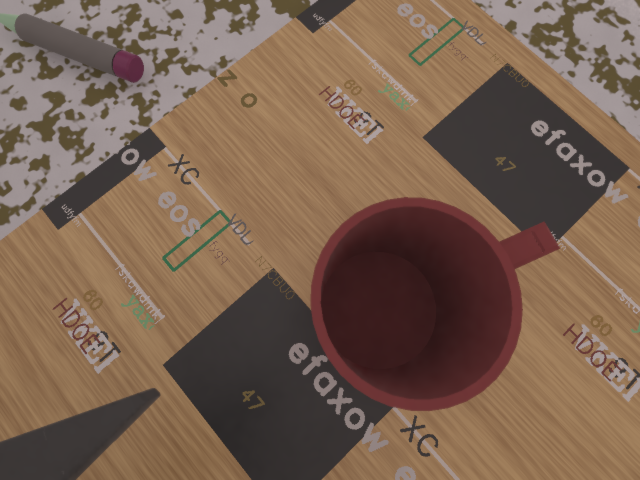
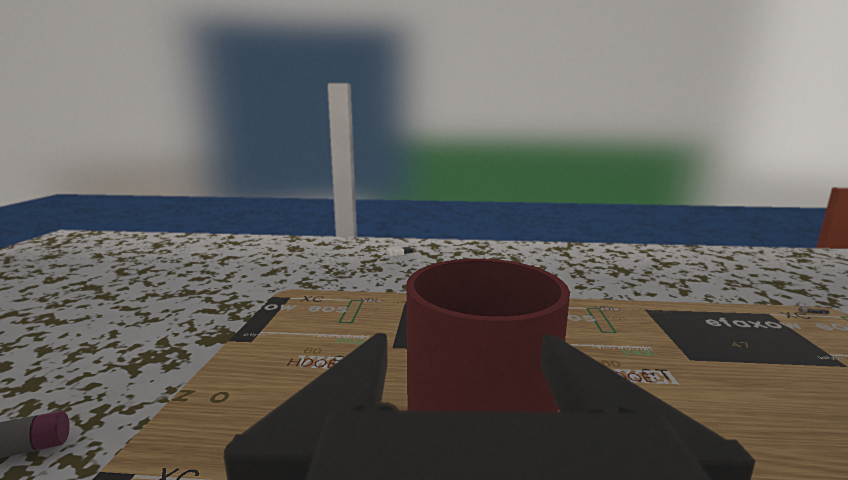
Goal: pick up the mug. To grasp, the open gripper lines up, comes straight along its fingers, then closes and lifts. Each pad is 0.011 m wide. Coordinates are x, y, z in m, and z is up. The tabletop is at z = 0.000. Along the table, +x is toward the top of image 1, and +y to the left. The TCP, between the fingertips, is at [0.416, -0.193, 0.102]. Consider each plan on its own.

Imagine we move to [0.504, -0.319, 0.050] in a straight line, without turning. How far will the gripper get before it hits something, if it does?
About 0.049 m

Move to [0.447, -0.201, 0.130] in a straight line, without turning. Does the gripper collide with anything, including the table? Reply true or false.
false

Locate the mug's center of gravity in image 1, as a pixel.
[401, 299]
